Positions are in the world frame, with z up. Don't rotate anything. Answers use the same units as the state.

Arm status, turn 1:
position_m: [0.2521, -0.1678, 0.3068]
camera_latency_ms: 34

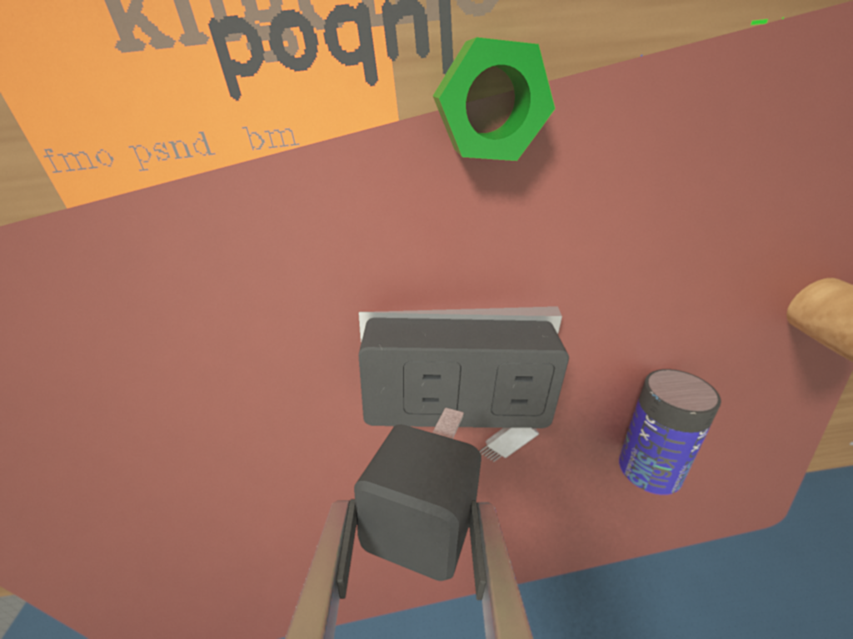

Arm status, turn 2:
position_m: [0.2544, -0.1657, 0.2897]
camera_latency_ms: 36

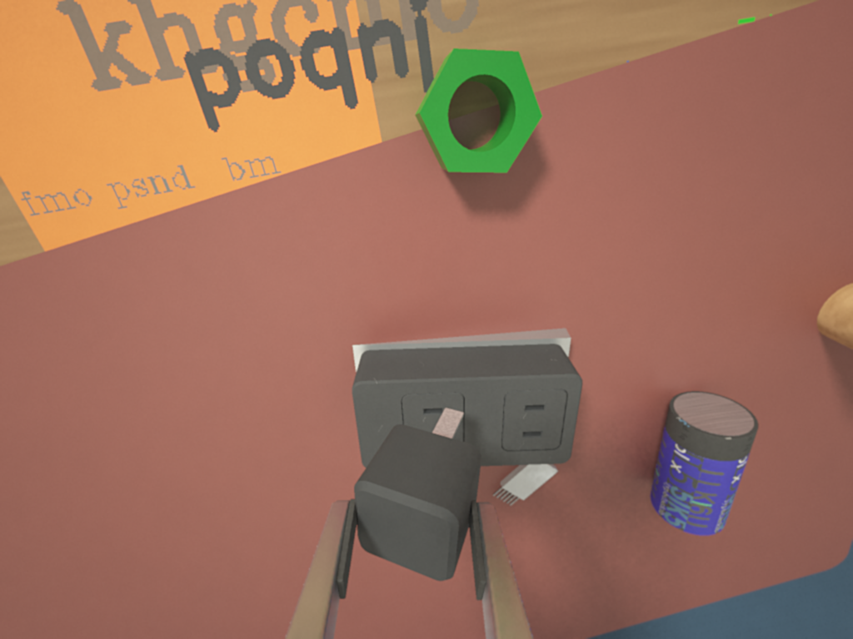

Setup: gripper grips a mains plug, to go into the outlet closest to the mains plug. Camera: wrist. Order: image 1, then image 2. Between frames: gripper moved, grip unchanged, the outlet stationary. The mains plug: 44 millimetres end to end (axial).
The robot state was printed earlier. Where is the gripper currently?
[0.2544, -0.1657, 0.2897]

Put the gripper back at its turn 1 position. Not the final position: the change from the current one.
[-0.0023, -0.0021, 0.0171]

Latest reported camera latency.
36 ms
